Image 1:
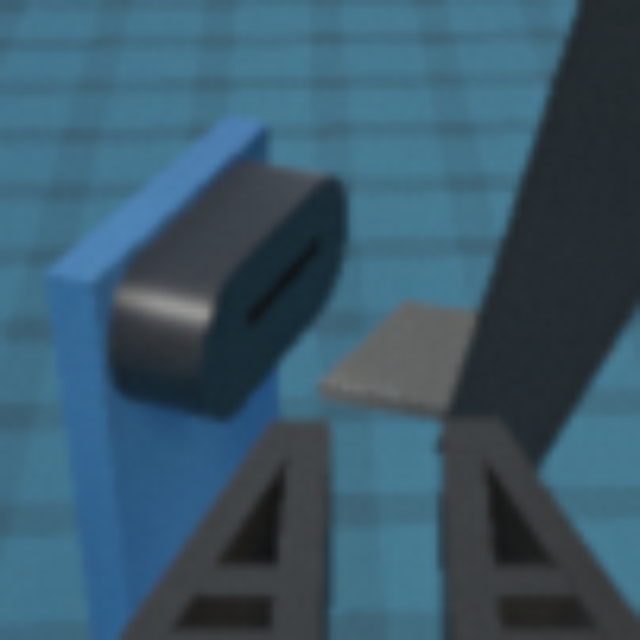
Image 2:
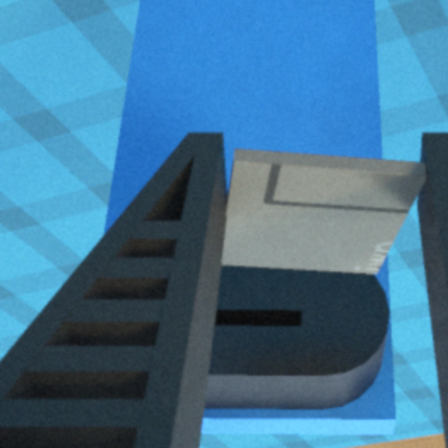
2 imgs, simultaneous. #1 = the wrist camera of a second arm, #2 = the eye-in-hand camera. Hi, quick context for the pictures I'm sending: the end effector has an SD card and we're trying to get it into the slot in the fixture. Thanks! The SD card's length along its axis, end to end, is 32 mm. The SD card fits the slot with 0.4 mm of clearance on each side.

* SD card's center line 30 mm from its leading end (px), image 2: (329, 169)
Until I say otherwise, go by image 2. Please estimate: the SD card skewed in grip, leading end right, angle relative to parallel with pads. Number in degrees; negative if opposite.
-9
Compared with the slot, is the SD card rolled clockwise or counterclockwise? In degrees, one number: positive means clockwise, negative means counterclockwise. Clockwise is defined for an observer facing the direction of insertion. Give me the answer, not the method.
0
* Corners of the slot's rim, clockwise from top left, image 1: (319, 233), (319, 251), (248, 331), (247, 312)
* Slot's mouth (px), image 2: (226, 317)
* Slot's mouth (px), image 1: (285, 280)
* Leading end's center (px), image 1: (362, 347)
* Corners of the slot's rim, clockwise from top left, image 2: (150, 308), (302, 309), (301, 326), (149, 325)
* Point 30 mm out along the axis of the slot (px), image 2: (214, 219)
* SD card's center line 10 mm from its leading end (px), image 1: (428, 358)
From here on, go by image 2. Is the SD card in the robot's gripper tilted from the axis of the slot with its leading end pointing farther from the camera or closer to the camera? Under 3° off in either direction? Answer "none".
Farther
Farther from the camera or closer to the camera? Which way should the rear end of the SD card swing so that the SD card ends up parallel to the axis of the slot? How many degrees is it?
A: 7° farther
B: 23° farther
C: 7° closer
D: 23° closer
A
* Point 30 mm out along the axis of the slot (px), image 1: (483, 320)
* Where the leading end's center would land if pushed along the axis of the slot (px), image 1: (250, 323)
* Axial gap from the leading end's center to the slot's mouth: 16.8 mm
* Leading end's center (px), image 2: (298, 263)
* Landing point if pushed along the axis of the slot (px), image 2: (298, 314)
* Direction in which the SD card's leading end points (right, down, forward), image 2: [-0.15, 0.51, 0.85]
